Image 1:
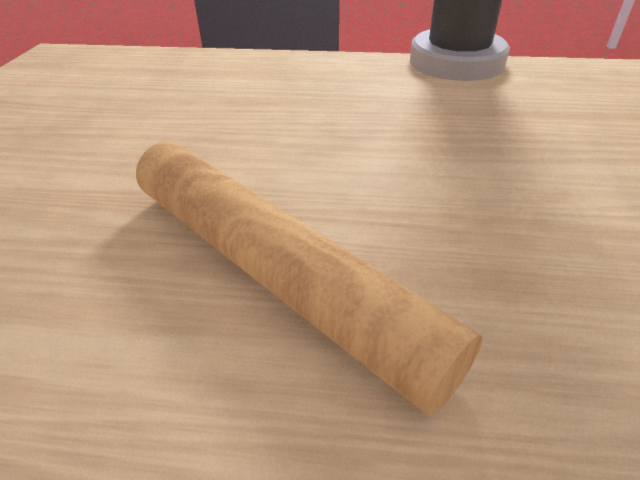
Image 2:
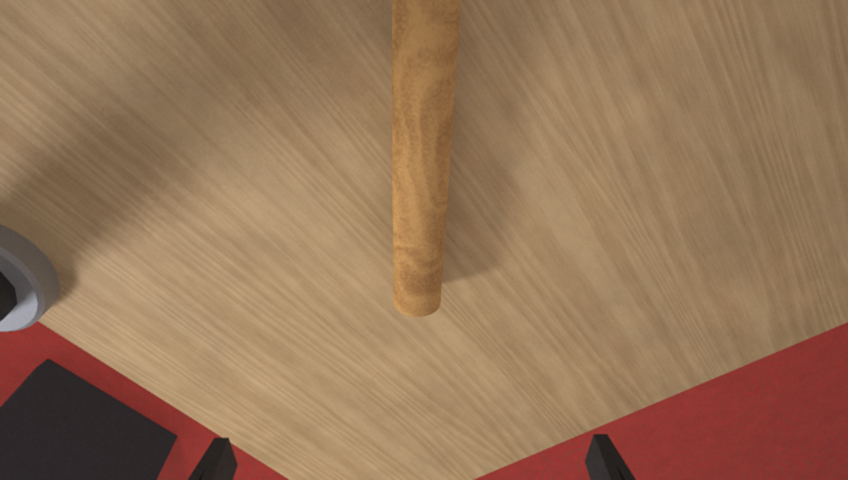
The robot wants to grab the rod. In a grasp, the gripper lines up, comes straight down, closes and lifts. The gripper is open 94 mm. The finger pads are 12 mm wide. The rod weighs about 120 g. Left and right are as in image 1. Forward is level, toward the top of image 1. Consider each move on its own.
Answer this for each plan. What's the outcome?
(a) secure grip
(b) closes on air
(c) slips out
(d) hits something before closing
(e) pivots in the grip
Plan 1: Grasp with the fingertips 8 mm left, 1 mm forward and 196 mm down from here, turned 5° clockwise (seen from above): a
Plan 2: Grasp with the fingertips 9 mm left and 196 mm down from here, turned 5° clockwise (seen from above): a
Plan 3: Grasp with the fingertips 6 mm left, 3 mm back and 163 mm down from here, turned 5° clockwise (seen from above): b
